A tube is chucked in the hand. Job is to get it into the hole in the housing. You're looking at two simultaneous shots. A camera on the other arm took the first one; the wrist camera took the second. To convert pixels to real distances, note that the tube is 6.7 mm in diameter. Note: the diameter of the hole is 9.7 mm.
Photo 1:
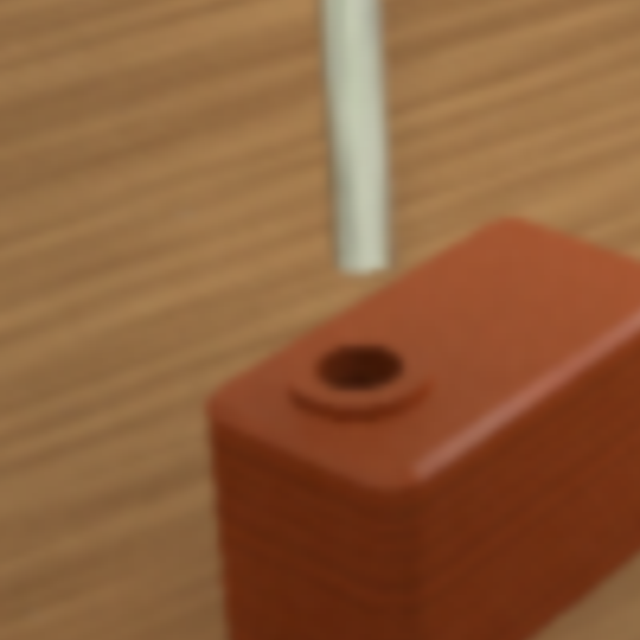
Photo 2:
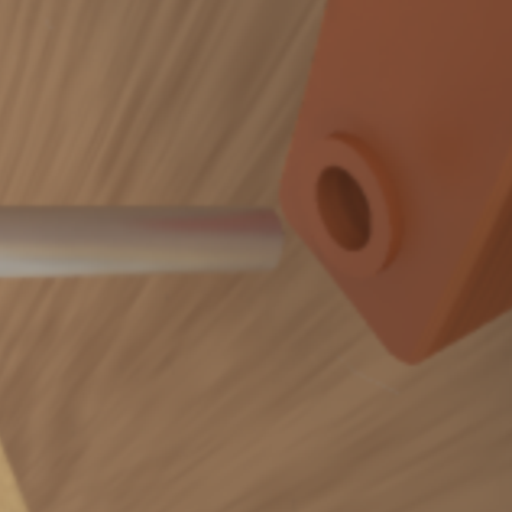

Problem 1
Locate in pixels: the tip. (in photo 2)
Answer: (264, 239)
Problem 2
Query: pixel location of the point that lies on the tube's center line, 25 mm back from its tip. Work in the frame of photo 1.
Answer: (350, 26)
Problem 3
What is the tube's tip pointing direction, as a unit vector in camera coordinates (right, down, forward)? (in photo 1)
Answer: [0.04, 0.97, 0.23]
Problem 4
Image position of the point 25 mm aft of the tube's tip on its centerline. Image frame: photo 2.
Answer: (52, 240)
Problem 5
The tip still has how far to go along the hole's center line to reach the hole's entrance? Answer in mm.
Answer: 12 mm
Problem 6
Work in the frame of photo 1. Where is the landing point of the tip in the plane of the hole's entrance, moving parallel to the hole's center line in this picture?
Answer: (369, 362)
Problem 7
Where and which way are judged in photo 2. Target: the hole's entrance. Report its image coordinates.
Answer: (343, 208)
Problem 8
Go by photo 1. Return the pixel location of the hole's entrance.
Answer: (359, 367)
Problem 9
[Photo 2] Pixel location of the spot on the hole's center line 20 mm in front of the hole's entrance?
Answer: (200, 272)
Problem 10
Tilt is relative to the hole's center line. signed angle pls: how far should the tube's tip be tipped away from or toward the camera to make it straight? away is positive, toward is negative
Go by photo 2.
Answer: -5.2°
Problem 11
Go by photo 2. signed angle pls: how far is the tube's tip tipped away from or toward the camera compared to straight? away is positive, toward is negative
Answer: +5.2°
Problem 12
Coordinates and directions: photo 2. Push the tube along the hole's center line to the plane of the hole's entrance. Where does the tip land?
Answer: (347, 201)
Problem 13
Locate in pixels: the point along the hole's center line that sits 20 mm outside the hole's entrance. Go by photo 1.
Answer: (349, 201)
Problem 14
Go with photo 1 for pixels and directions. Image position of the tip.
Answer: (364, 265)
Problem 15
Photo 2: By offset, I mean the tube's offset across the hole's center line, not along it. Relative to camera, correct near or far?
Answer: Far
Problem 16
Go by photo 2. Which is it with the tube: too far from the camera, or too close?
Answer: Too close to the camera, 1 mm.
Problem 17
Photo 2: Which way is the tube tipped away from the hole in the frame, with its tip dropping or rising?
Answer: dropping
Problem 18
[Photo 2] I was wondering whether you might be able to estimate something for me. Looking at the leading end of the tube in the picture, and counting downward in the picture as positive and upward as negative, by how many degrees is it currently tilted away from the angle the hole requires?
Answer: +17.9°
